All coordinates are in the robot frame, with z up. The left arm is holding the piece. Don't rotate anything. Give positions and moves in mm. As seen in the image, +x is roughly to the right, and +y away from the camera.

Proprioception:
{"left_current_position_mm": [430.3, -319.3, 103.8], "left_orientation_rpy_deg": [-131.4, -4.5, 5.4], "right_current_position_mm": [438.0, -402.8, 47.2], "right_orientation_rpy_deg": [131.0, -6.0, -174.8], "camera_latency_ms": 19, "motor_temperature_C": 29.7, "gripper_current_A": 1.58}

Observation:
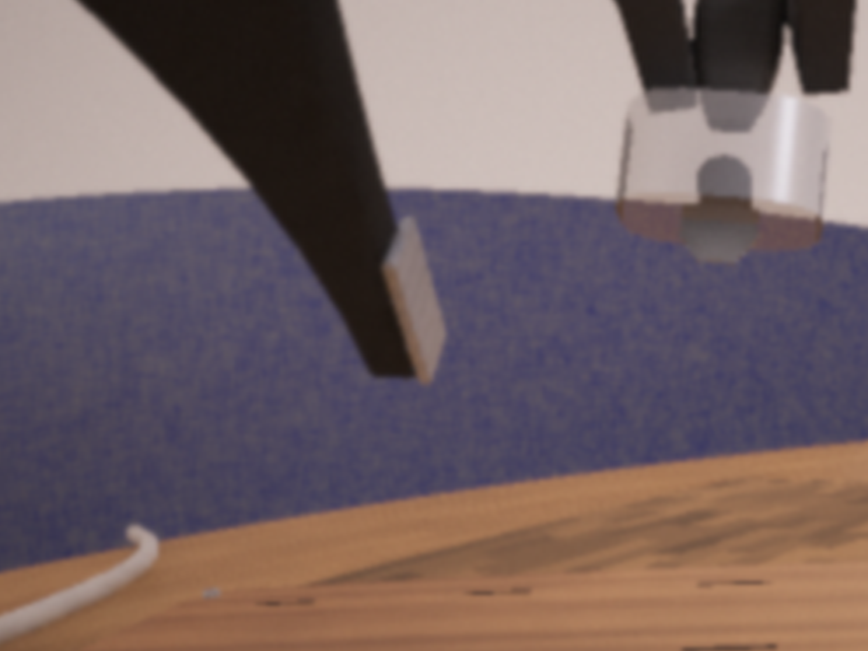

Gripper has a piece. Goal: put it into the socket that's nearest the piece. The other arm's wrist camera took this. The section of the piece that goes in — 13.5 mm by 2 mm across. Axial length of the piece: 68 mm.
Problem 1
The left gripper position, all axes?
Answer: [430.3, -319.3, 103.8]
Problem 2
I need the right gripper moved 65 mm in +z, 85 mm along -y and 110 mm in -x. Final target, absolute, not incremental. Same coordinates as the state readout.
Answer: [328.0, -487.8, 112.2]
